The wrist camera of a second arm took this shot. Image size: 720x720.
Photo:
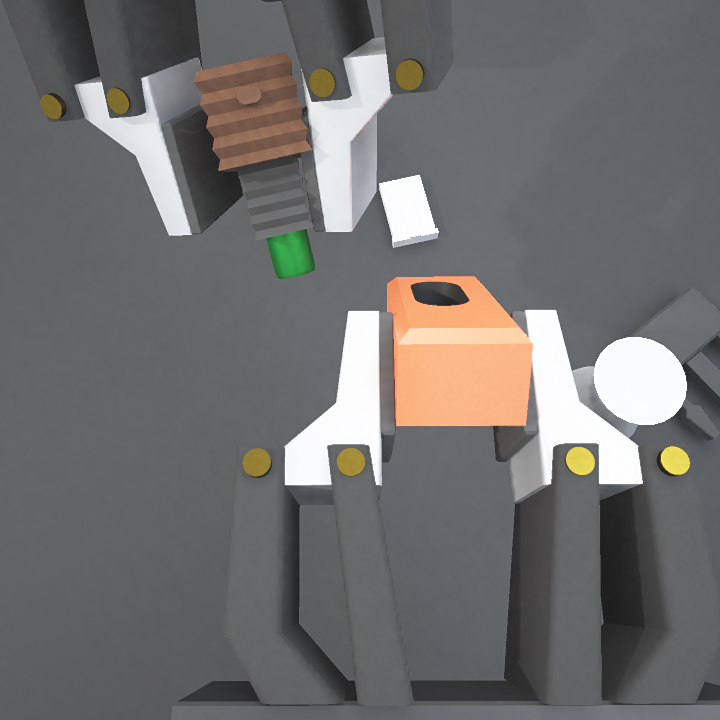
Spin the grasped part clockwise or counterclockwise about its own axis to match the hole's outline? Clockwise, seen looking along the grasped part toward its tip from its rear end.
Clockwise

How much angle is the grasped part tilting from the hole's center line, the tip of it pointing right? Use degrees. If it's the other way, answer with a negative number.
12

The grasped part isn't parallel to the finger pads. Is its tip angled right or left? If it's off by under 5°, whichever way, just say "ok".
Right

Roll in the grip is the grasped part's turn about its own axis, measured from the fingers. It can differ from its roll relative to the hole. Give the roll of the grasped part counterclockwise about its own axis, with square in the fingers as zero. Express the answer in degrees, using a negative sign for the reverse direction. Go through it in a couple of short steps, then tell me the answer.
Across its tip, its midline runs from (277, 274) to (314, 265)
Square in the fingers, that would run from (279, 272) to (313, 267)
So it's rolled about 22° counterclockwise
So: 22

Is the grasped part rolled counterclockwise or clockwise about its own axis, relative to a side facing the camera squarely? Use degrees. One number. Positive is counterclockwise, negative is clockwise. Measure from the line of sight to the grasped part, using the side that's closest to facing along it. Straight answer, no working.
-2

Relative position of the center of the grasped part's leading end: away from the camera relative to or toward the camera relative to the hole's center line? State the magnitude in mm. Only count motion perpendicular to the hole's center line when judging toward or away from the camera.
Away, 18.4 mm

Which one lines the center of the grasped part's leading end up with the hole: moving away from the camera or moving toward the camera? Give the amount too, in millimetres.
Toward, 18.4 mm

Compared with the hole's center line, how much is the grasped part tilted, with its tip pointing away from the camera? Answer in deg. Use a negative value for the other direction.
-1

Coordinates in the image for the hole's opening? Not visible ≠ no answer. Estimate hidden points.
(438, 292)

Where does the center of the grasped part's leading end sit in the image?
(296, 269)

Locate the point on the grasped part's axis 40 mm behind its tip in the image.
(248, 81)

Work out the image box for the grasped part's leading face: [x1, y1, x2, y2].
[277, 261, 314, 278]

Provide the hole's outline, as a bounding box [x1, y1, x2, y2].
[410, 281, 469, 305]

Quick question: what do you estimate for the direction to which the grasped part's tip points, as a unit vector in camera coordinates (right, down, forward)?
[0.21, 0.93, 0.31]

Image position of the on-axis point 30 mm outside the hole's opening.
(444, 131)

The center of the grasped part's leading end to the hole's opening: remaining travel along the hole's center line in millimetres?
1.2 mm

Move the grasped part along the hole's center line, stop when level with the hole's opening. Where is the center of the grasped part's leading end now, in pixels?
(296, 275)

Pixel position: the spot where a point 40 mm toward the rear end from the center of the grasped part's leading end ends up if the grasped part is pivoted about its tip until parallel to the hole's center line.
(287, 75)

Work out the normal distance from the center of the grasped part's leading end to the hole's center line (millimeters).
35.3 mm
